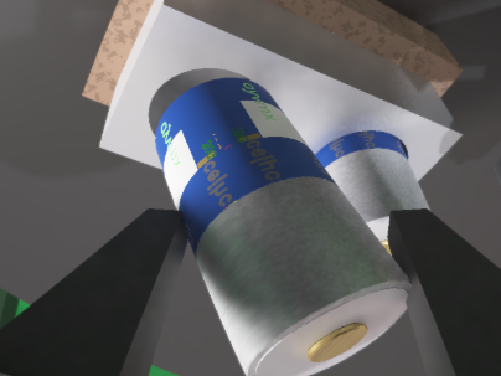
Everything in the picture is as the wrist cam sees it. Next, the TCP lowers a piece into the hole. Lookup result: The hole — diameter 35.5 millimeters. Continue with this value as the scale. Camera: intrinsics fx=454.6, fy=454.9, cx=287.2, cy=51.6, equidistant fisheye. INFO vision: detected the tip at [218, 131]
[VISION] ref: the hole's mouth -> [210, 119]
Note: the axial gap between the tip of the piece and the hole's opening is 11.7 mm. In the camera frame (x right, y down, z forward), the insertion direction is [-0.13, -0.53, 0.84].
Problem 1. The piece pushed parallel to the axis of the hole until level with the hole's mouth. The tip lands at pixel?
[217, 103]
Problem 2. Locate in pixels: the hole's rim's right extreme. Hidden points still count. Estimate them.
[272, 119]
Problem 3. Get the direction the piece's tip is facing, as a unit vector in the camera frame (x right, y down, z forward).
[-0.43, -0.48, 0.77]
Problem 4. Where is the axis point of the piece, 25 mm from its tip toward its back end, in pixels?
[254, 201]
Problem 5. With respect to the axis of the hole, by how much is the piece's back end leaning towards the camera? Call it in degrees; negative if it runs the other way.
2
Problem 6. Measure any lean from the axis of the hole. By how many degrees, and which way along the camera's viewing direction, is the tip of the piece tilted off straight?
2° away from the camera
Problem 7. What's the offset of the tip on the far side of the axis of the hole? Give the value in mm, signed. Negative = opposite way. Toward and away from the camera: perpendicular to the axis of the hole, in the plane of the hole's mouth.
-6
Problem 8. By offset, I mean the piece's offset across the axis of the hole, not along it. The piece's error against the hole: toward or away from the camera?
Toward
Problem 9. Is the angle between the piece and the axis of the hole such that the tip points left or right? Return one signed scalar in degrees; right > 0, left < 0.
-18
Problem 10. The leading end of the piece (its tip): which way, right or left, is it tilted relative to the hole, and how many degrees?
Left, 18°
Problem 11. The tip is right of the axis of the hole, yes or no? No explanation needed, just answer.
yes
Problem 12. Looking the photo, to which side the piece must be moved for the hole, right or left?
Left
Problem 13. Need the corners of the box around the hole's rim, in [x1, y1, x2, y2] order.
[148, 68, 271, 163]
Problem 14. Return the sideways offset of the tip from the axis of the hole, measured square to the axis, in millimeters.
6
